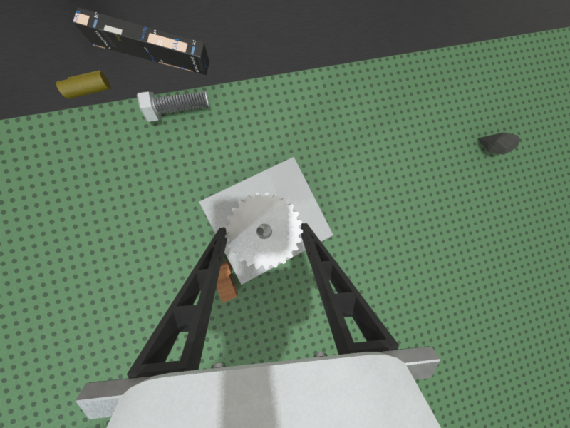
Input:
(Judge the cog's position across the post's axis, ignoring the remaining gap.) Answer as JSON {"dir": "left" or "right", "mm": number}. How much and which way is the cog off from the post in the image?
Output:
{"dir": "right", "mm": 3.8}
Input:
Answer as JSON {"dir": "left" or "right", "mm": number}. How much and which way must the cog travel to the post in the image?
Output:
{"dir": "left", "mm": 3.8}
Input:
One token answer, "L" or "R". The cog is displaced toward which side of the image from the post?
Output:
R
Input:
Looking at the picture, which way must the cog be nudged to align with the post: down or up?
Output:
Down
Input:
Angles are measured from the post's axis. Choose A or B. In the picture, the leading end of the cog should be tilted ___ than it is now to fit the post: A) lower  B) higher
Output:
A
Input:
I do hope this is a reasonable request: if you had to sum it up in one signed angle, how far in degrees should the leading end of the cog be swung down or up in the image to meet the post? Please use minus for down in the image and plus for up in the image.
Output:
-8°
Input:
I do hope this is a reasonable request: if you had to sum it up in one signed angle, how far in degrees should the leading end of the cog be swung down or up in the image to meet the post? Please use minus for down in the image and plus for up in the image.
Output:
-8°
